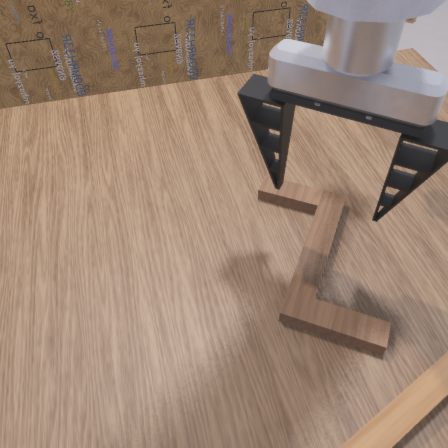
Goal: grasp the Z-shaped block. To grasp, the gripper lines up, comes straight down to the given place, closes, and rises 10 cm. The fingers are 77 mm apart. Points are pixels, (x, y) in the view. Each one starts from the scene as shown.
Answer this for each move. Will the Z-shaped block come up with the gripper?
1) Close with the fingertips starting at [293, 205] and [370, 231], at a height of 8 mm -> No.
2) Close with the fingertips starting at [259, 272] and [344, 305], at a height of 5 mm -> Yes.
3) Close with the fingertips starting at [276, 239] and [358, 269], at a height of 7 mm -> Yes.
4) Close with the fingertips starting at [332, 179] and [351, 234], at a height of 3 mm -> No.
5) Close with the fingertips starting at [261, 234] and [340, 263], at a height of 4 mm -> Yes.
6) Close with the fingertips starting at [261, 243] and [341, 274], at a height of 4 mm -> Yes.
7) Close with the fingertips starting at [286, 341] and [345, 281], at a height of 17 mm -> No.
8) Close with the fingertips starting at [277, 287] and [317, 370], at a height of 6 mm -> No.
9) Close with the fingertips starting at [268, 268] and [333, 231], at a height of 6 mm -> No.
